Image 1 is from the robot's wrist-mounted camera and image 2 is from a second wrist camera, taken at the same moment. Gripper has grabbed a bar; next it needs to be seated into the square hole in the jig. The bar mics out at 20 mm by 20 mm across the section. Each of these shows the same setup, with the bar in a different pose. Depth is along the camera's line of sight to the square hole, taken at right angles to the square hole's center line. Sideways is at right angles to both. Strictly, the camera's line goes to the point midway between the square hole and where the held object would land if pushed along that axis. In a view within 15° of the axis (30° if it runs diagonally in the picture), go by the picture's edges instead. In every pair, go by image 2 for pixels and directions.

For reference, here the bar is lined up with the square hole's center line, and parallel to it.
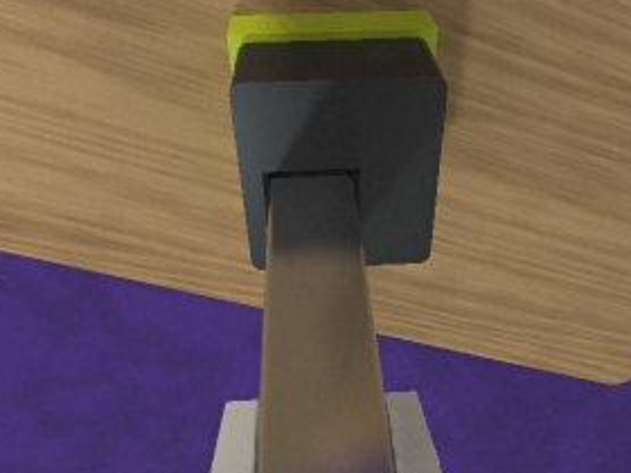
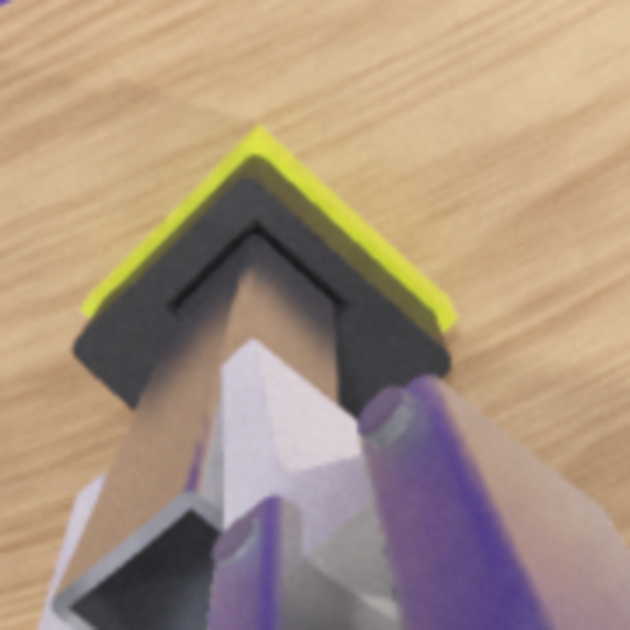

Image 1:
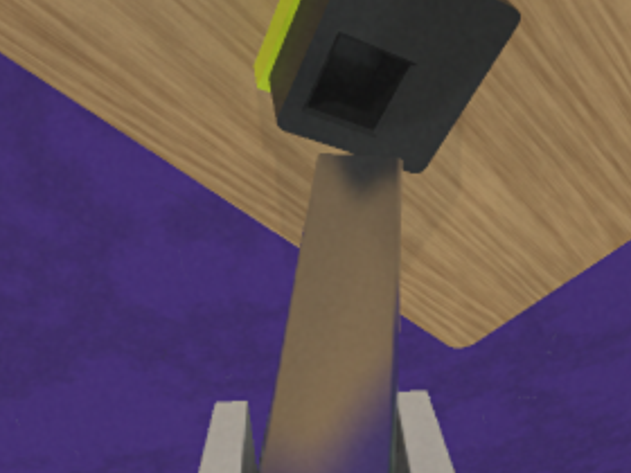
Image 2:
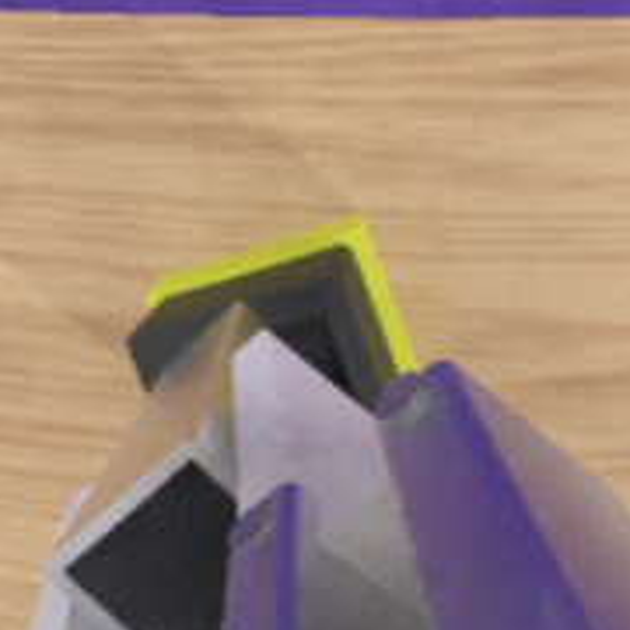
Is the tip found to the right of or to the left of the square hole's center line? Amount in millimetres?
9 mm left

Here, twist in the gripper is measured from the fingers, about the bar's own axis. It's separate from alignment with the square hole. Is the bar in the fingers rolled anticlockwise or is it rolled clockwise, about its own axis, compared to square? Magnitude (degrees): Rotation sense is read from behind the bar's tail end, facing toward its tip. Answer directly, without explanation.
0°

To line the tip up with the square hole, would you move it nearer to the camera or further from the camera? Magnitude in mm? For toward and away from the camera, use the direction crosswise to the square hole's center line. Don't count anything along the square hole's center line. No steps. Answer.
9 mm further

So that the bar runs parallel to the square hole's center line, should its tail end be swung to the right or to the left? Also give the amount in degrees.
4° left

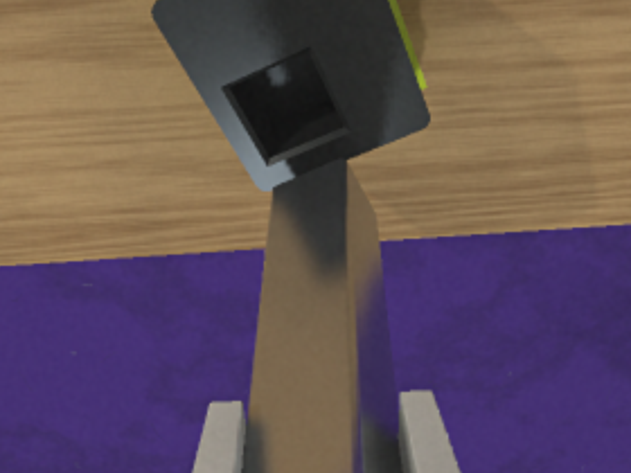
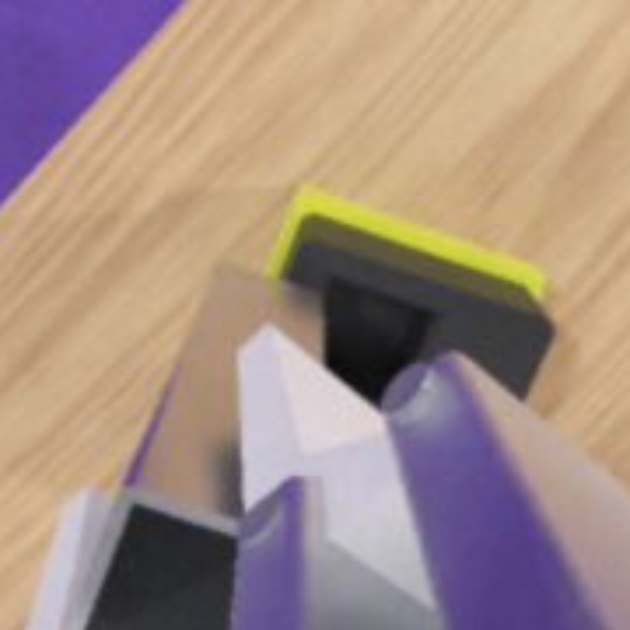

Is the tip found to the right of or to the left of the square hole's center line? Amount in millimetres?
20 mm left

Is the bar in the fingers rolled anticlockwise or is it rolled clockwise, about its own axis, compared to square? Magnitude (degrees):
25° anticlockwise

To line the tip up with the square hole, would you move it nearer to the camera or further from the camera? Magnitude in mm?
8 mm further

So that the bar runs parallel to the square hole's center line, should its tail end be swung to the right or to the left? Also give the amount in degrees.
0°
